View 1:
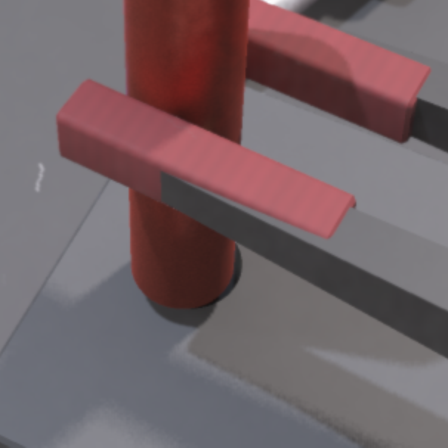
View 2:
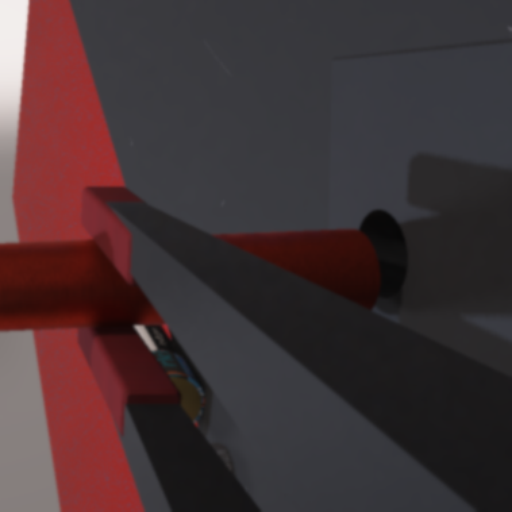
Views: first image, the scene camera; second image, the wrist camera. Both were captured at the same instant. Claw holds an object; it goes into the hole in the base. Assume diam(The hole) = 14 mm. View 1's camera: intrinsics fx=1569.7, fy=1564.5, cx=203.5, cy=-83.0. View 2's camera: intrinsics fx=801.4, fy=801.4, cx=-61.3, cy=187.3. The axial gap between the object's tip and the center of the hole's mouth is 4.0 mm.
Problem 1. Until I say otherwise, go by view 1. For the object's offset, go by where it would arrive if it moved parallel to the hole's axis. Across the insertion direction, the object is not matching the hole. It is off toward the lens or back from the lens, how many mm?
Toward the lens, 2.5 mm.
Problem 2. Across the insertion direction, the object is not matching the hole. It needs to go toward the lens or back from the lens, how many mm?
Back from the lens, 2.5 mm.
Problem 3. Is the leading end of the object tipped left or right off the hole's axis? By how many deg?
0°
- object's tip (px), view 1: (182, 263)
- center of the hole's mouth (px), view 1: (190, 263)
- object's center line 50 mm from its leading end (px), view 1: (186, 19)
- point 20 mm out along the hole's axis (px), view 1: (193, 177)
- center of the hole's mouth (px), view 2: (380, 253)
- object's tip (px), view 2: (355, 272)
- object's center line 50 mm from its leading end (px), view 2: (38, 285)
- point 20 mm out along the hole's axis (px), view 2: (254, 258)
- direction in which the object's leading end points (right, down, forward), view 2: [1.00, -0.04, 0.03]
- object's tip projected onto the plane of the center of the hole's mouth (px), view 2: (380, 271)
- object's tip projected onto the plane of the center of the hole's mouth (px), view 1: (181, 279)
